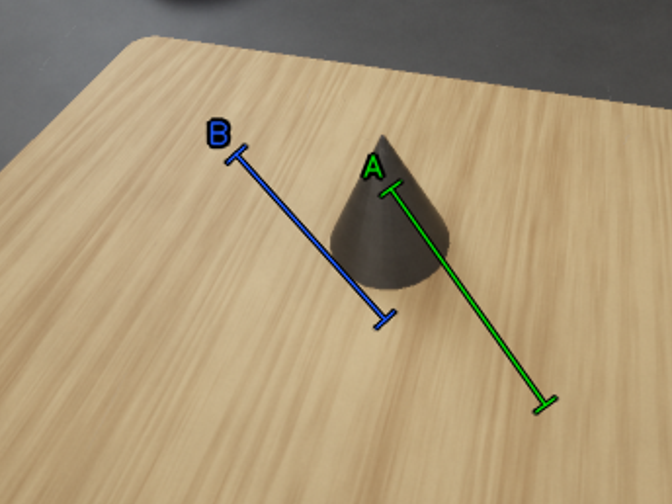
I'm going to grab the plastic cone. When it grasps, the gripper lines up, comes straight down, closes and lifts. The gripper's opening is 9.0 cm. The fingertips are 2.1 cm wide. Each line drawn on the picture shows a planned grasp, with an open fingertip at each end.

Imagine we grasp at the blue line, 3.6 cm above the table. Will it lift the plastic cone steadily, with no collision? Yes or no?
No
